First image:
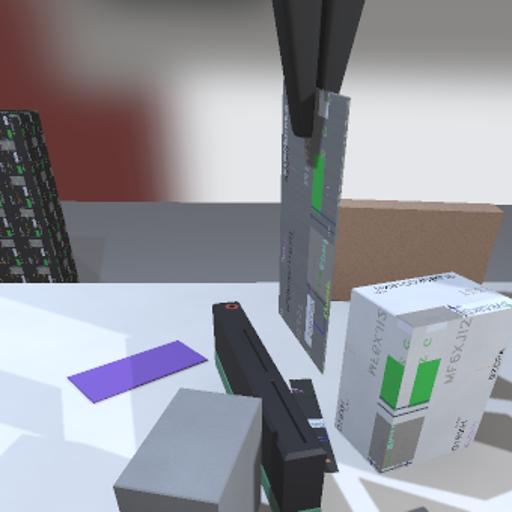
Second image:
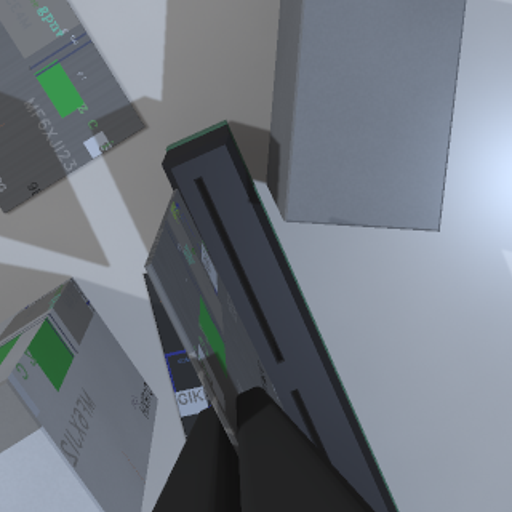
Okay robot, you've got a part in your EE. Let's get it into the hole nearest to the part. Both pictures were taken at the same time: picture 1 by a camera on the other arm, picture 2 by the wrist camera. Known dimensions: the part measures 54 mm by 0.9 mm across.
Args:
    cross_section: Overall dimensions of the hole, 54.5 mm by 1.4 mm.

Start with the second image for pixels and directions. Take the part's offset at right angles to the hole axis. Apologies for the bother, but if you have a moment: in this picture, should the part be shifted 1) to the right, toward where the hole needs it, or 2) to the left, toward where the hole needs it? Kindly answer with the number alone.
1
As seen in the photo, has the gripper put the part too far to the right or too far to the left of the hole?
It has put it too far to the left.
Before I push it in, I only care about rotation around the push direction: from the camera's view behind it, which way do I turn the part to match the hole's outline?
Clockwise
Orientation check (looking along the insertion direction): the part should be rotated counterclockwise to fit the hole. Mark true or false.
False
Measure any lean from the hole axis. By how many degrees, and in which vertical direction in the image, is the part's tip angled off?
3° down
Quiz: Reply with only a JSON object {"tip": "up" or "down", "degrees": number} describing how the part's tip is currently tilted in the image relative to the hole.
{"tip": "down", "degrees": 3}
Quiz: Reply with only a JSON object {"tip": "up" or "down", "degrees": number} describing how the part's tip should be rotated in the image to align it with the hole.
{"tip": "up", "degrees": 3}
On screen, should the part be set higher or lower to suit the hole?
lower
